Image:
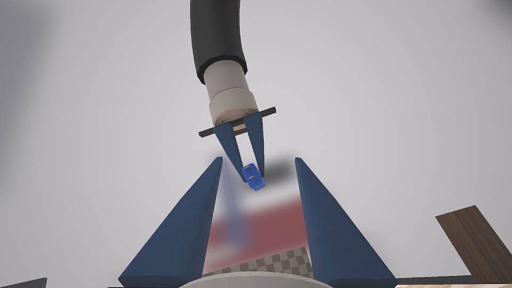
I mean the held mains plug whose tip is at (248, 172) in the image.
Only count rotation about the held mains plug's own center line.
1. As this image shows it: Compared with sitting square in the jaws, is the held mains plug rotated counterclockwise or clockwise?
counterclockwise
